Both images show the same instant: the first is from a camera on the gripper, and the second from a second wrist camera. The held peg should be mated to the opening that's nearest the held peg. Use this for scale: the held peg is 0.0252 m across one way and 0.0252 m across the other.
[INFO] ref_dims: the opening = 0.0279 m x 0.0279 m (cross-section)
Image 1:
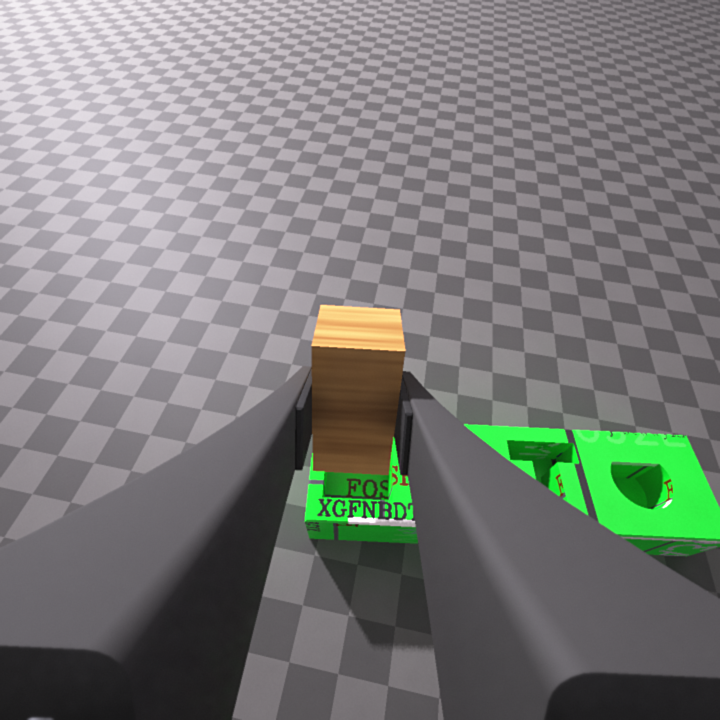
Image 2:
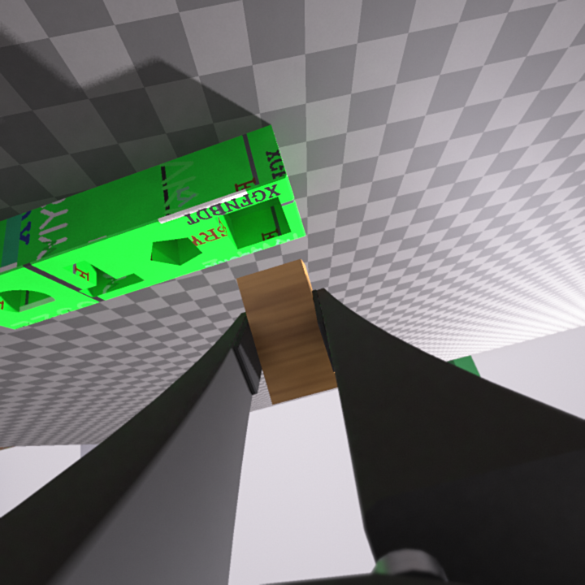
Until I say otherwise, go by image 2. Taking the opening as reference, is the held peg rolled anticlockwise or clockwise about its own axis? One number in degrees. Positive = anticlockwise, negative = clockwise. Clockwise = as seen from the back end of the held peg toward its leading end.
0.0
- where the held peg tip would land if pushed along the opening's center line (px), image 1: (350, 472)

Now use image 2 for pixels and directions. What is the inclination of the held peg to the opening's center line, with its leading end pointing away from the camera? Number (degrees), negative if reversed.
-21.2

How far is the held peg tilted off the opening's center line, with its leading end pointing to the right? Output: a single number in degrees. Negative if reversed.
-2.6

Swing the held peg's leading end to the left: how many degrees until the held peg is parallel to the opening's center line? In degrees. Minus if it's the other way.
-2.6
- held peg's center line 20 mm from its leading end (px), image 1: (354, 402)
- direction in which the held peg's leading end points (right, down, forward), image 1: [-0.06, 0.84, 0.54]

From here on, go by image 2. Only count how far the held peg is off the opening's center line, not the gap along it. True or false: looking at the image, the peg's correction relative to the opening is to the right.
False

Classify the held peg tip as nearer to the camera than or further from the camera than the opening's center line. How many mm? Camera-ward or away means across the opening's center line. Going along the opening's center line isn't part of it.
3.8 mm nearer

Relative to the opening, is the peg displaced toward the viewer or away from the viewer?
Toward the viewer
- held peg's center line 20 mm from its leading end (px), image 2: (287, 318)
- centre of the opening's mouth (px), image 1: (358, 465)
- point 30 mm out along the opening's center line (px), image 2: (270, 284)
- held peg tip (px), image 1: (351, 445)
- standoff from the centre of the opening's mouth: 26.4 mm
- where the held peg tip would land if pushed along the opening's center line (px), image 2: (260, 219)
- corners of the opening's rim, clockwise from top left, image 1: (327, 432), (392, 435), (392, 500), (322, 497)
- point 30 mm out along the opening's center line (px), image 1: (361, 433)
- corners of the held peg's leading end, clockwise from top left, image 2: (236, 278), (300, 258), (305, 264), (251, 281)
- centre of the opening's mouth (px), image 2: (256, 225)
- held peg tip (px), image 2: (273, 271)

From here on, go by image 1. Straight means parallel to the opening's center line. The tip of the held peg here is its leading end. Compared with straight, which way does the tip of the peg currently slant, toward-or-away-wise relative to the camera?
Toward the camera

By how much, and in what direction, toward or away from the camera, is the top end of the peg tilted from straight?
21.3° away from the camera
